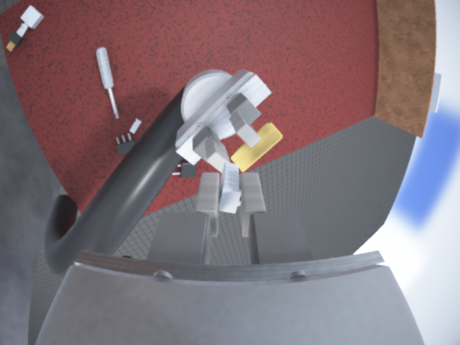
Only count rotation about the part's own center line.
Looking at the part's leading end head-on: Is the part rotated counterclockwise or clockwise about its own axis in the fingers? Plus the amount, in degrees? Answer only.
Counterclockwise, 12 deg
